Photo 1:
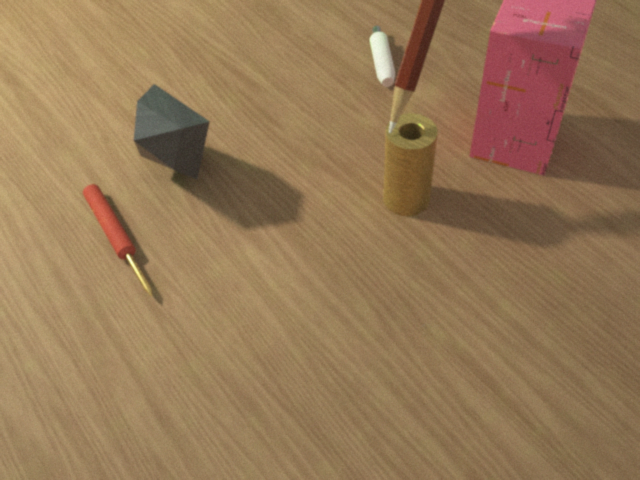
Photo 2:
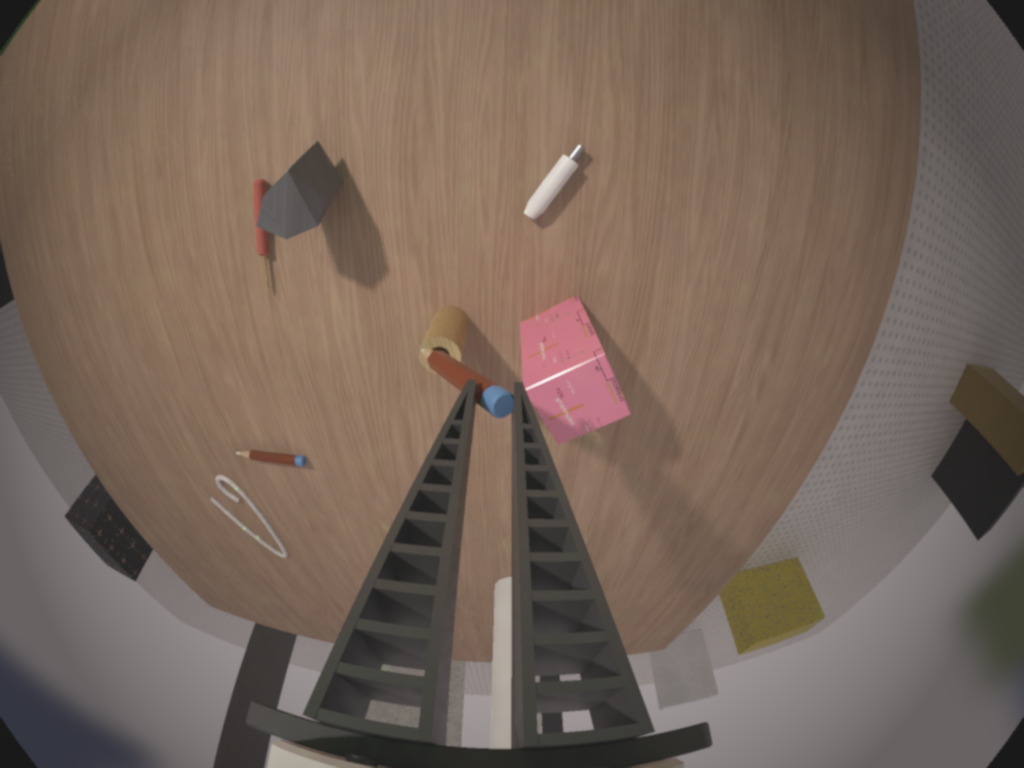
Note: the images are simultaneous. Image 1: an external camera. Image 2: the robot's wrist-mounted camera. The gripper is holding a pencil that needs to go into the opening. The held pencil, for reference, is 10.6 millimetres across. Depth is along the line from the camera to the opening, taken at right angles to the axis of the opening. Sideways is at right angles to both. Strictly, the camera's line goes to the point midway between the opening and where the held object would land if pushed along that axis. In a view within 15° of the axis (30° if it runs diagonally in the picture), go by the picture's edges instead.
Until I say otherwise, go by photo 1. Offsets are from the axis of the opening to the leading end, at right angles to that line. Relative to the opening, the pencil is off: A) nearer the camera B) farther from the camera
A
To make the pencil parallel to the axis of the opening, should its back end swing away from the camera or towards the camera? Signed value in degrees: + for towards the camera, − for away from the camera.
+31
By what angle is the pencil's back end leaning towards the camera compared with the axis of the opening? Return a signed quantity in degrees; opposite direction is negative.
-31
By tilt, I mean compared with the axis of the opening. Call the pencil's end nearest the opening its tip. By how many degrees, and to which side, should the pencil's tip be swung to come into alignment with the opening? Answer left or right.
15 degrees, right
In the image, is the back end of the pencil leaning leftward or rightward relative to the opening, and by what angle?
Rightward, 15°
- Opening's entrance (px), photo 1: [411, 131]
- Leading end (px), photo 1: [390, 132]
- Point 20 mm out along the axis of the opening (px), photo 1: [413, 98]
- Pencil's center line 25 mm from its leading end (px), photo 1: [406, 80]
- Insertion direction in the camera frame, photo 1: [0.05, 0.62, 0.79]
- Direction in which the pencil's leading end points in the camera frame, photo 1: [-0.27, 0.88, 0.38]
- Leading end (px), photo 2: [422, 349]
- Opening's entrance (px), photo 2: [439, 356]
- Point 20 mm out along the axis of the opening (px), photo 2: [433, 374]
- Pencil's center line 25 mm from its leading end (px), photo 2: [438, 361]
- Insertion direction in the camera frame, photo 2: [0.00, -0.54, 0.84]
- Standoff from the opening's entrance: 1.3 mm
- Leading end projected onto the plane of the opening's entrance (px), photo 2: [422, 348]
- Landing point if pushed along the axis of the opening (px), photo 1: [389, 134]
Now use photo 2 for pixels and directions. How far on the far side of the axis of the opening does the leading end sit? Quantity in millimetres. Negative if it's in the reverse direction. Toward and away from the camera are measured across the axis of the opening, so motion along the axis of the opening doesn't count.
-0.6
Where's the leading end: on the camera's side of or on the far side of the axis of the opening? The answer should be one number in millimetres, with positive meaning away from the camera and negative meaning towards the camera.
-0.6
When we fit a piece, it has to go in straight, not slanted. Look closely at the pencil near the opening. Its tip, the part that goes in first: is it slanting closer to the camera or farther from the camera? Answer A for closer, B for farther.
B
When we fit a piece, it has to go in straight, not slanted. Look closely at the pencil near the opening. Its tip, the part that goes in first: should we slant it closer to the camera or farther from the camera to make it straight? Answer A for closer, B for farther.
A
